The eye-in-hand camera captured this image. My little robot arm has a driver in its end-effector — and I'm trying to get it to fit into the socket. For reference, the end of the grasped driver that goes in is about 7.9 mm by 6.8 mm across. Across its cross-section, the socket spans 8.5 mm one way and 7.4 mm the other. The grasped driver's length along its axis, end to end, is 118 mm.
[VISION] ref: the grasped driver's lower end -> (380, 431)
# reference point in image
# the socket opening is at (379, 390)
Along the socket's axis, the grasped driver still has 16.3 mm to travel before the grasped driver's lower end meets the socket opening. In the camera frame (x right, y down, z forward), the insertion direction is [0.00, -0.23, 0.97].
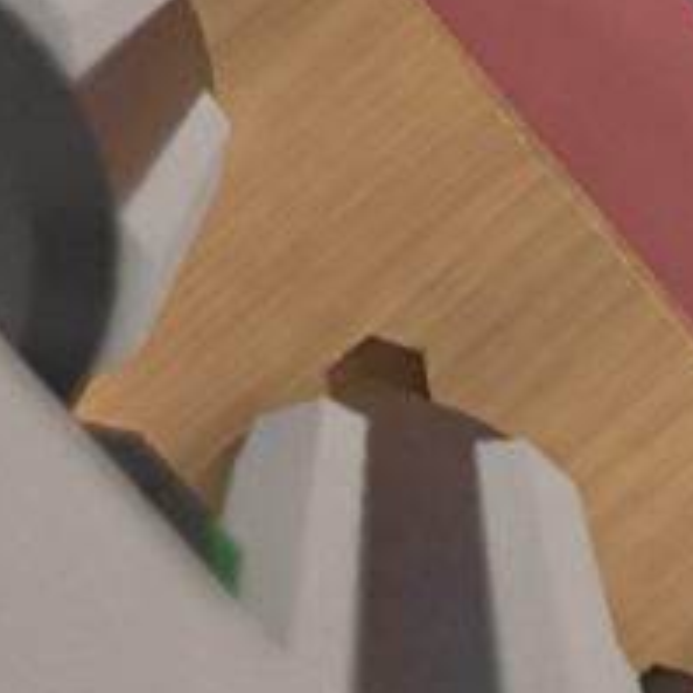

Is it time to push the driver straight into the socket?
Yes. It's lined up and straight, so push it straight in.
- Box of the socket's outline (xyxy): [327, 337, 431, 442]
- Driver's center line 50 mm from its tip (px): (373, 616)
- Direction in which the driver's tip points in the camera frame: [0.00, -0.23, 0.97]
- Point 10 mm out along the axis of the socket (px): (378, 416)
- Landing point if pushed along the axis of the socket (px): (381, 388)
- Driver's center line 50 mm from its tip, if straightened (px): (374, 616)
